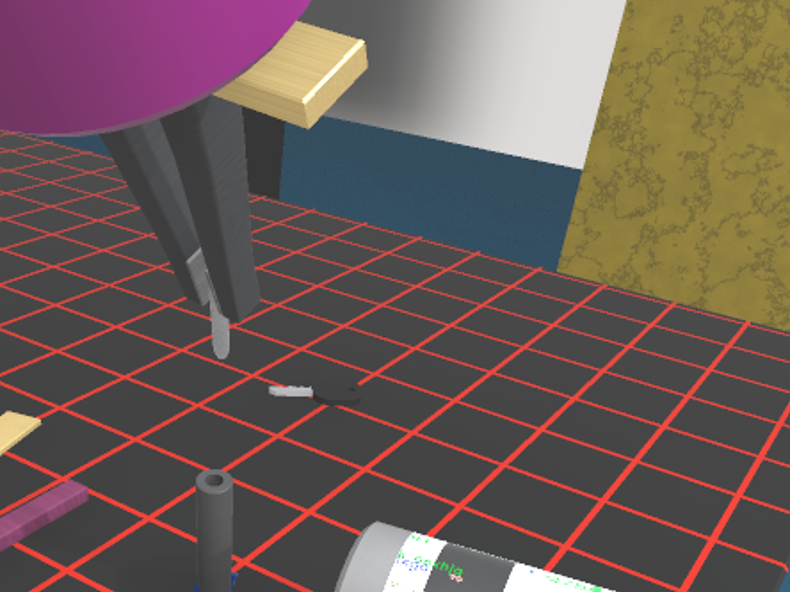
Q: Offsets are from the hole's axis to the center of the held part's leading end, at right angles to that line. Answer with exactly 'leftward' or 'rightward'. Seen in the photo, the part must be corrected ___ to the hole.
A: leftward
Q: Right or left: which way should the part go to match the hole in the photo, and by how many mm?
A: Left, 2.3 mm
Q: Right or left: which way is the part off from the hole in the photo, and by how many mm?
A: Right, 2.3 mm
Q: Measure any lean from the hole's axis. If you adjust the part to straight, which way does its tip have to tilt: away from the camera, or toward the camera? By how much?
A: Toward the camera, 18 degrees
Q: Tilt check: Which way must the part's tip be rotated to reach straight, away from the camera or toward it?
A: The tip must be rotated 18° toward the camera.
